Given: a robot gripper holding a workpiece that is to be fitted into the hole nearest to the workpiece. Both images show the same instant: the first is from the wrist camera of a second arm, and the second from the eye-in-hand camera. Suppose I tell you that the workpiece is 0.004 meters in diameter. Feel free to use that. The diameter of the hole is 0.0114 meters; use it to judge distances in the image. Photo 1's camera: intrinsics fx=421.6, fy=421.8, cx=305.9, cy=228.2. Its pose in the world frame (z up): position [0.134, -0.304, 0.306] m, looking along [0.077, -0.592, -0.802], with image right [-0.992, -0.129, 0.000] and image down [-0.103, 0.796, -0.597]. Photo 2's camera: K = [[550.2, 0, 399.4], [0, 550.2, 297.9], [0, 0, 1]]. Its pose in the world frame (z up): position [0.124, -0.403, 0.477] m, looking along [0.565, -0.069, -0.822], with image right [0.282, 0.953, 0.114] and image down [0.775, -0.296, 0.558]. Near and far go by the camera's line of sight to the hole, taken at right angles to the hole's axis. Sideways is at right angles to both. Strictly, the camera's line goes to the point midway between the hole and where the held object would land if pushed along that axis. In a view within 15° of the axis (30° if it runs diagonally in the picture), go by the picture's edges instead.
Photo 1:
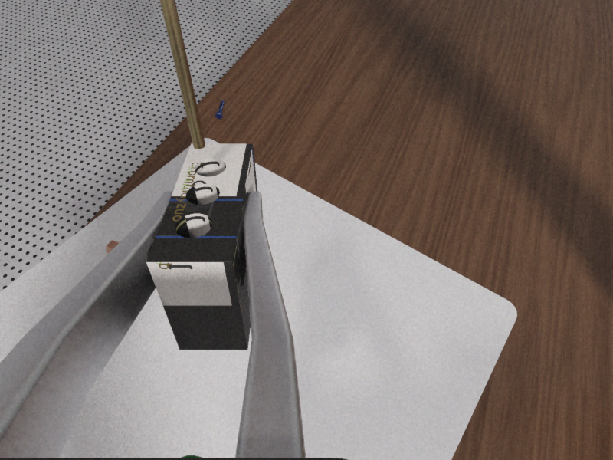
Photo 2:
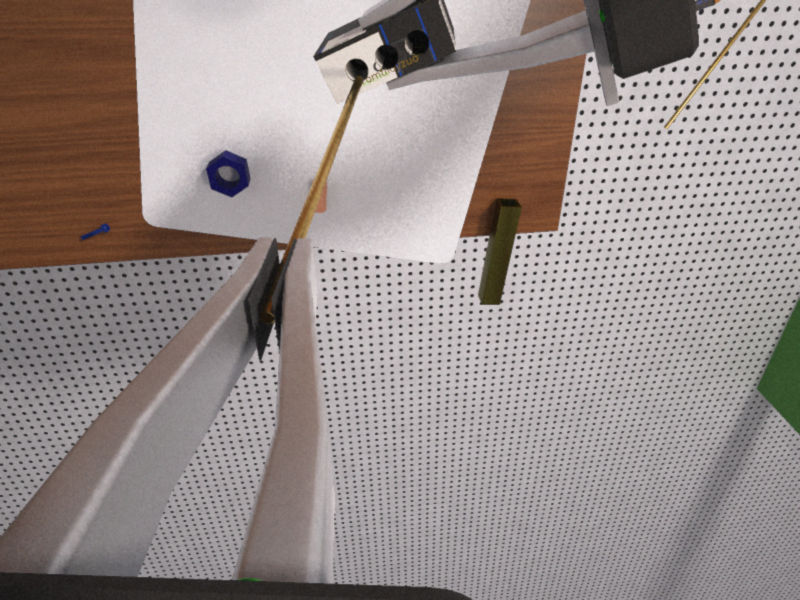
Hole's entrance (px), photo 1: x=210, y=167
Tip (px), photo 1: x=199, y=146
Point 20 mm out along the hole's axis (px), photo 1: x=201, y=117
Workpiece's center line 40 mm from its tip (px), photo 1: x=172, y=22
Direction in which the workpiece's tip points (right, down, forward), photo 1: [0.03, 0.76, 0.65]
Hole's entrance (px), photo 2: x=356, y=70
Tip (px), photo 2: x=358, y=79
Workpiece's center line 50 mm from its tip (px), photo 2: x=341, y=124
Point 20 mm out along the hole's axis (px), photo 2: x=351, y=83
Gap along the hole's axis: 9.8 mm
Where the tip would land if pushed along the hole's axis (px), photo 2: x=361, y=73
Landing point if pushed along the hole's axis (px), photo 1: x=204, y=169
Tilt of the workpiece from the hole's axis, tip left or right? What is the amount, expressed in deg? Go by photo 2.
Right, 0.5°
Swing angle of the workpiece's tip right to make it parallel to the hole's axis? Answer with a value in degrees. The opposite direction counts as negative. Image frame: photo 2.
-0.5
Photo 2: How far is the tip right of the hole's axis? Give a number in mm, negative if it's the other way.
2.4
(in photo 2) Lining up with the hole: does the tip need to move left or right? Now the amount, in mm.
Left, 2.4 mm
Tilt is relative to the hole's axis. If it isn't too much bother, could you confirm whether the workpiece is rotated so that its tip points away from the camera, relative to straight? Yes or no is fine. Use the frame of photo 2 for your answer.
No
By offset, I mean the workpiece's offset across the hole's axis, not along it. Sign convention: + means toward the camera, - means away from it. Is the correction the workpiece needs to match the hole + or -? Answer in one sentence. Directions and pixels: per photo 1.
The correction is -.
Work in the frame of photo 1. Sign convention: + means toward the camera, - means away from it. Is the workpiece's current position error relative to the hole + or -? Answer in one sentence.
The error is +.
